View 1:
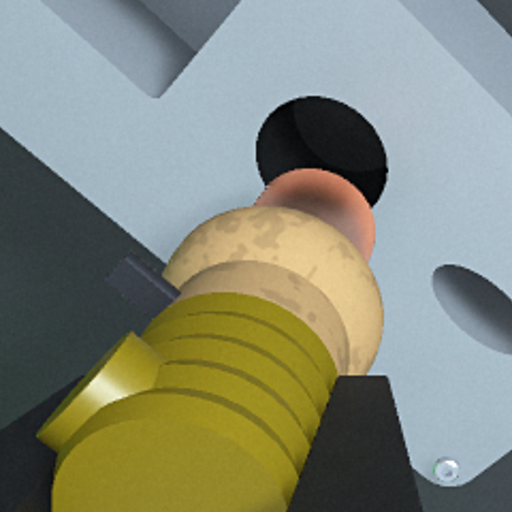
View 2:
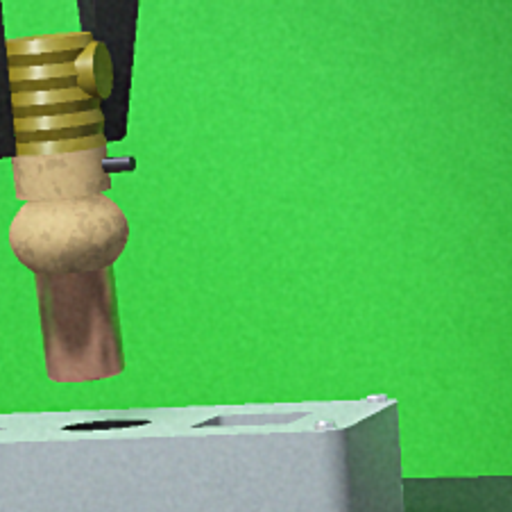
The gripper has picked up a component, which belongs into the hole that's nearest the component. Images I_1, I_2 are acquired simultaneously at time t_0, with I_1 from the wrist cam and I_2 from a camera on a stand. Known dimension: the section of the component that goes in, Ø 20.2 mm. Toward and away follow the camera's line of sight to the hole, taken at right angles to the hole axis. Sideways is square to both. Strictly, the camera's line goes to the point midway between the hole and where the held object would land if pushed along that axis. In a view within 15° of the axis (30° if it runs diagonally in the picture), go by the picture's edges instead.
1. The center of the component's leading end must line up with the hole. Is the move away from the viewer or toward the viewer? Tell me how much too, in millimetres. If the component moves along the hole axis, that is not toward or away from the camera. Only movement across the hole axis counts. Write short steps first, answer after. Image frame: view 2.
View 2: tip at (86, 373), hole at (105, 425)
View 1: tip at (315, 226), hole at (321, 162)
Let g be the gap along the axis, d the offset away from view 2's camera, and s the offset to the right in view 2
s ≈ -3.8 mm
In view 2 it looks 13.3 mm out along the axis: 0.99 g + 0.1 d = 13.3
In view 1 it looks 9.3 mm out along the axis: 0.43 g + 0.89 d + 0.17 s = 9.3
Solving: g = 12.9 mm, d = 4.9 mm
=> Toward, 4.9 mm
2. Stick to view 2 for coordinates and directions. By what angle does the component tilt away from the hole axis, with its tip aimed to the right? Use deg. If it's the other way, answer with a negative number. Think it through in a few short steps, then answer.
Tip at (86, 373)
50 mm back along its center line: (62, 176)
If it were straight, that would be at (70, 174)
The difference has a component of 8.2 px to the left
At about 4.03 px/mm, that's 8.2 / 4.03 = 2.0 mm
Its tail end leans asin(2.0 / 50) = 2° that way, so its tip points to the right
=> 2
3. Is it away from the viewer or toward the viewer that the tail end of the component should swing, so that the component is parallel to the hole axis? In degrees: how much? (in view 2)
Away, 6 degrees
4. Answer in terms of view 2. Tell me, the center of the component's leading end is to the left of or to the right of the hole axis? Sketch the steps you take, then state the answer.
Tip at (86, 373), hole at (105, 425)
Gap along the axis ≈ 12.8 mm
Pushed straight in, it lands at (90, 424)
Its miss has a component of 15.2 px to the left
Scale that way ≈ 3.95 px/mm
Offset = 15.2 / 3.95 = 3.8 mm
=> Left
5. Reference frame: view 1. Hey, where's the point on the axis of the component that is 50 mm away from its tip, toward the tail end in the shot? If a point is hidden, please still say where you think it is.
(249, 362)
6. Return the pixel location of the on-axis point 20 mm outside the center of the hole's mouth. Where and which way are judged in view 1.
(291, 209)
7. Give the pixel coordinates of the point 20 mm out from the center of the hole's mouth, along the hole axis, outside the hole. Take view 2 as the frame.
(99, 345)
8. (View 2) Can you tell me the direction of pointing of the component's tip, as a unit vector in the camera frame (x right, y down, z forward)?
[0.09, 0.96, 0.28]
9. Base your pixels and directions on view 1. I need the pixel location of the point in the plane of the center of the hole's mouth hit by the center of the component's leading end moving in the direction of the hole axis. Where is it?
(332, 196)
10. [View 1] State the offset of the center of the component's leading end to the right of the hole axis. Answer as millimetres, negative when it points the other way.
4.6
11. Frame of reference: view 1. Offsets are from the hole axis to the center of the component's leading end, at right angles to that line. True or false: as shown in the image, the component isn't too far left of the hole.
True
